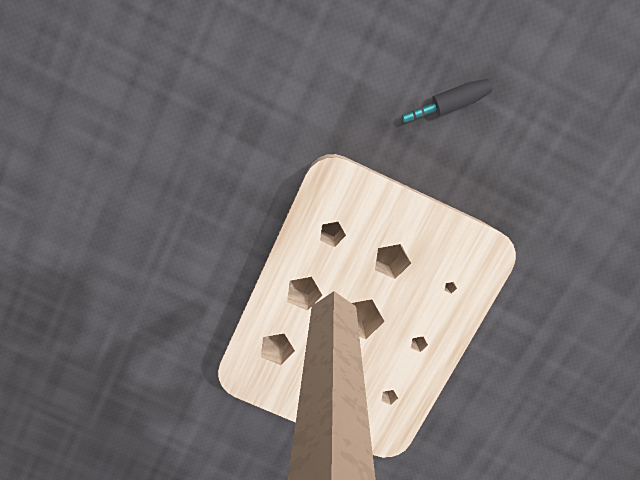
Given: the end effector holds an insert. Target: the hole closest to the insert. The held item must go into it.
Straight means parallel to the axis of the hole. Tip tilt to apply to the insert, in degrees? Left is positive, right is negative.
+2°
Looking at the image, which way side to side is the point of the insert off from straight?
Right
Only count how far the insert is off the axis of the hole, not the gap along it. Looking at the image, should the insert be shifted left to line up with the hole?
No
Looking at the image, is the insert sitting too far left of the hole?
Yes
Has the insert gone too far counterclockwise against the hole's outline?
Yes
